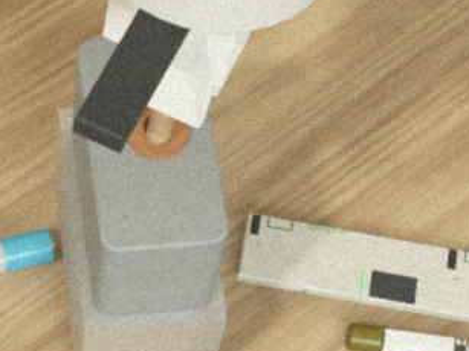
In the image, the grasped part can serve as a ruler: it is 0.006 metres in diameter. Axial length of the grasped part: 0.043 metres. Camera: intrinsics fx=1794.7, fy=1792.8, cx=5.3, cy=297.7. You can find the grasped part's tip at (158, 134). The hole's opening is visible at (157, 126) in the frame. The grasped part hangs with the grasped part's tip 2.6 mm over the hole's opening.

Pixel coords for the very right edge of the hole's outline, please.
(171, 128)
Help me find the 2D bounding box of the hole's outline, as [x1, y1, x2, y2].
[142, 114, 171, 138]
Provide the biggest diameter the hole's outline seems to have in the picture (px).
29
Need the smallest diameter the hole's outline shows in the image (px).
24
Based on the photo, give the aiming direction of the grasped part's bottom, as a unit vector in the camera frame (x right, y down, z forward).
[-0.06, 0.46, 0.89]
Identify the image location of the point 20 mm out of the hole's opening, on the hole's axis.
(163, 85)
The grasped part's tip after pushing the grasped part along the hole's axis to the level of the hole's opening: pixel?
(157, 139)
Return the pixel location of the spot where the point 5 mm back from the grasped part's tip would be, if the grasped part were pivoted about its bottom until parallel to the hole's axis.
(159, 124)
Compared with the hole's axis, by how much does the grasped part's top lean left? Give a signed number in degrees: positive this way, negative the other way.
-3
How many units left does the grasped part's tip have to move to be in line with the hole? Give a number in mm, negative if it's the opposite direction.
0.6
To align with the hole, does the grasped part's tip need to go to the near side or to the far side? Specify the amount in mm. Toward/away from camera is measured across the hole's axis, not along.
3.9 mm to the far side
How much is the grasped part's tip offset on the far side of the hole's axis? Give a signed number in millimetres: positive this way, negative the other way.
-3.9
